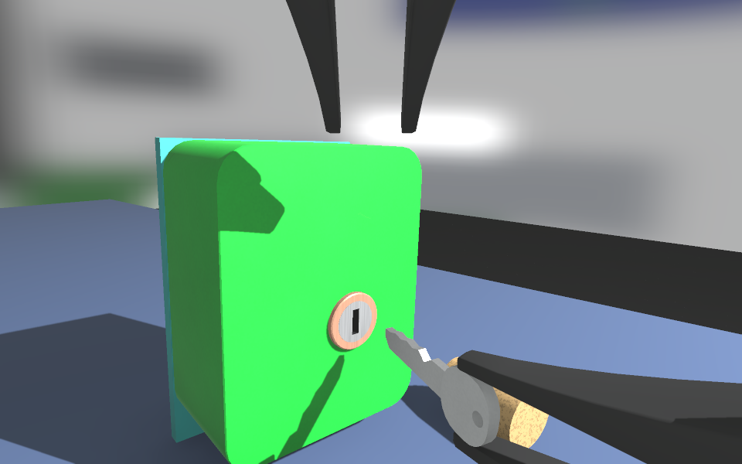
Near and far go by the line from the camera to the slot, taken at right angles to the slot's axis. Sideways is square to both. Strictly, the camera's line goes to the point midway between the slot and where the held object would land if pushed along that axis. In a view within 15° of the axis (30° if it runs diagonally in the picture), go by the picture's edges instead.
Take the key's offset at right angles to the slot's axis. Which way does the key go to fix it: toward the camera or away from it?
Toward the camera, 3.1 mm.
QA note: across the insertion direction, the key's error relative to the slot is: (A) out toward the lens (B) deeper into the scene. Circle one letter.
B
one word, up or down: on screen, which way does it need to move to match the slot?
down
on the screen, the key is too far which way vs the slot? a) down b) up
b
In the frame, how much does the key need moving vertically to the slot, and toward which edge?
2.0 mm, toward the bottom edge
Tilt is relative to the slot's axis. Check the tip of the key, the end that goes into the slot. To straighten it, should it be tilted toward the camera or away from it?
Toward the camera
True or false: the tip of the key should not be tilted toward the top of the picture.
True
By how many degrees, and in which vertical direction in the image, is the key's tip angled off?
11° up
